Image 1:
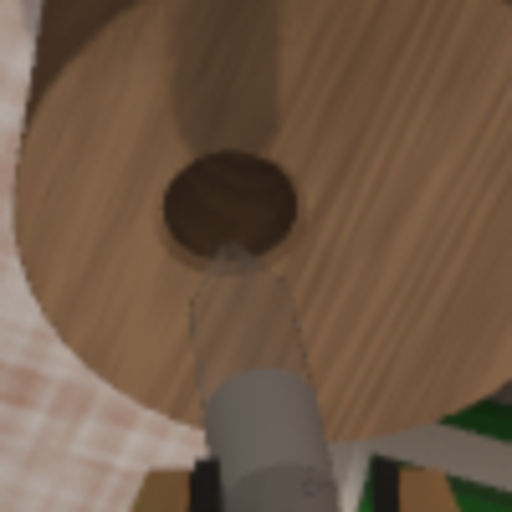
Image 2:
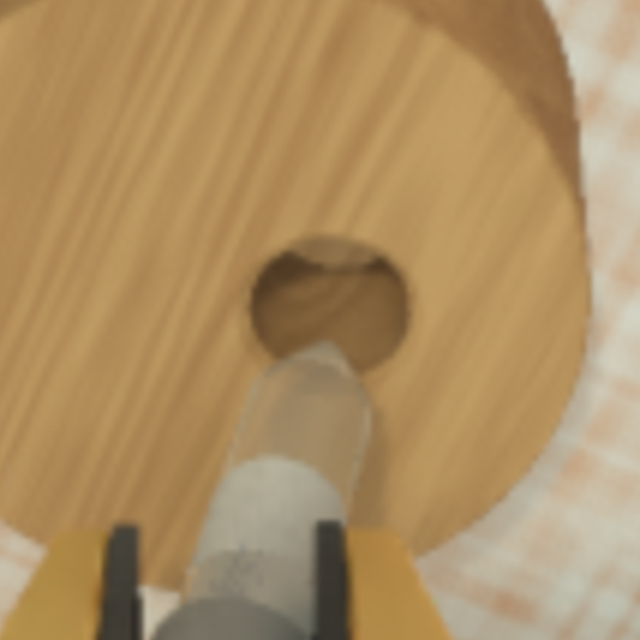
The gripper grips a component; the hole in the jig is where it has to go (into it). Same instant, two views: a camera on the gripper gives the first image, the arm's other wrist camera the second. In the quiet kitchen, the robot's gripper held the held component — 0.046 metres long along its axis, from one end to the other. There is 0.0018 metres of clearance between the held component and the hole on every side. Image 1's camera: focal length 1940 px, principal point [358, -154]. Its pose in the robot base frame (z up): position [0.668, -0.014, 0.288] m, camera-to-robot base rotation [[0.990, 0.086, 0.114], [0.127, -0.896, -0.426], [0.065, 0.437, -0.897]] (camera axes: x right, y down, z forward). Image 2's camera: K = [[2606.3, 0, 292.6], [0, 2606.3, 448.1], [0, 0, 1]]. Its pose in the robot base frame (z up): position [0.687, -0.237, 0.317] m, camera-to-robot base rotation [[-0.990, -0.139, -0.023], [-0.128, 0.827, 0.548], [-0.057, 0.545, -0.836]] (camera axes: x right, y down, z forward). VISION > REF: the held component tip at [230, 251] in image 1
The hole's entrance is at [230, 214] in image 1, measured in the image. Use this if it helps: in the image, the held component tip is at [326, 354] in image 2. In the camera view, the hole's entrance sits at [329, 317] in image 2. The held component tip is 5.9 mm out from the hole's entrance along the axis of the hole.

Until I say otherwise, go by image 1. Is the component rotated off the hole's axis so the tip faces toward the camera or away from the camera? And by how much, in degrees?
away, 1°
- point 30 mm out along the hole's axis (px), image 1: [232, 429]
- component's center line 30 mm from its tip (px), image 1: [272, 476]
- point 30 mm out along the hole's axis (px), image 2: [310, 525]
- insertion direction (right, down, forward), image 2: [0.06, -0.55, 0.84]
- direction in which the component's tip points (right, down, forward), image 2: [0.16, -0.54, 0.82]
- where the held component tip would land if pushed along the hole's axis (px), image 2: [329, 317]
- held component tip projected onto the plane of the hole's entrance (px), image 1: [230, 213]
